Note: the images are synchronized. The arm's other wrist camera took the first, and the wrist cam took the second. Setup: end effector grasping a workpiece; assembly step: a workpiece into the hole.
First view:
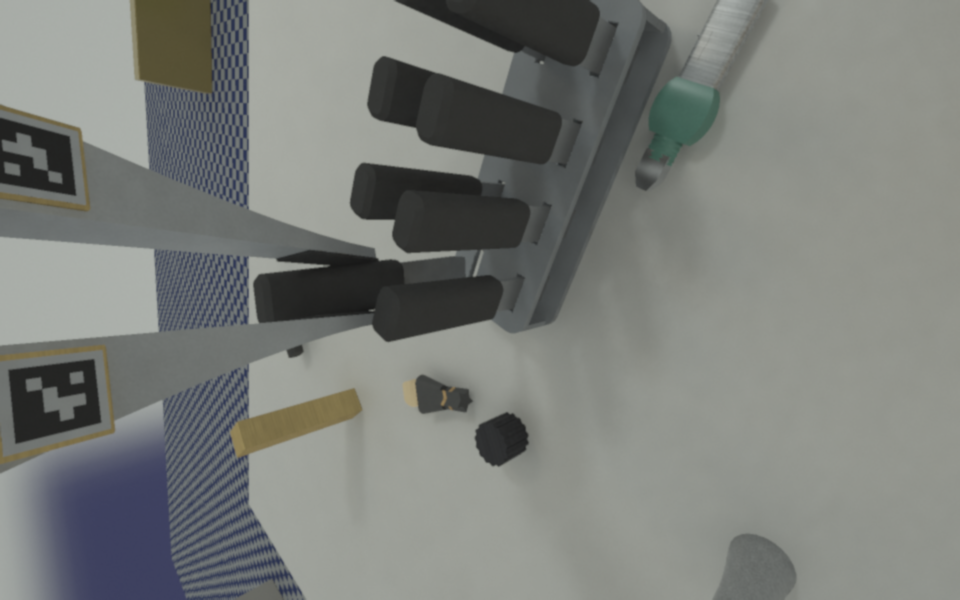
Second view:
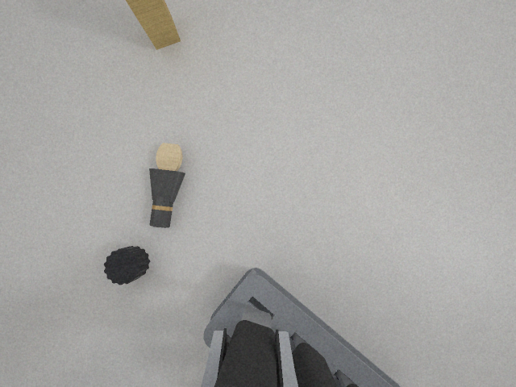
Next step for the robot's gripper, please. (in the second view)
Swing the workpiece's tail end 2 degrees right, pivoting on its tip. Twist it 23 degrees clockwise, as seen from its tail end. Move the workpiece 1.8 mm right and 1.0 mm away from the camera. Then slide it straight in.

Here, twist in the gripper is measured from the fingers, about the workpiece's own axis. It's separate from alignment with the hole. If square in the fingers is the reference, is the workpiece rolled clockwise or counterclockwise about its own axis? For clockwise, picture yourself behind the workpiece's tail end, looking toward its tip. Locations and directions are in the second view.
Clockwise
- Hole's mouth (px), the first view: x=475, y=266
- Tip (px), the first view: x=464, y=270
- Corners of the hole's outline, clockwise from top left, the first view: x=477, y=247, x=483, y=251, x=472, y=284, x=467, y=280
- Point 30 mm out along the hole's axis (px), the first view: x=430, y=270
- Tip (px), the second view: x=258, y=310
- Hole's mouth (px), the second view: x=261, y=308
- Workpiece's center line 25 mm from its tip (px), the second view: x=256, y=324
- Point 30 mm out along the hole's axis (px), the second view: x=261, y=326
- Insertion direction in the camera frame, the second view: [0.01, 0.08, 1.00]
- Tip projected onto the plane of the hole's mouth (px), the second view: x=258, y=307
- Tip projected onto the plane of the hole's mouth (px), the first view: x=474, y=269

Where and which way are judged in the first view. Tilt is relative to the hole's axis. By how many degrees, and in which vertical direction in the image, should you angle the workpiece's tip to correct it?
2° down

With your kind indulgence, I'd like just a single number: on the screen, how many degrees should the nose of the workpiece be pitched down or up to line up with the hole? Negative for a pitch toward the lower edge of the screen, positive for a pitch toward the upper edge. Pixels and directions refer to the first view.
-2°
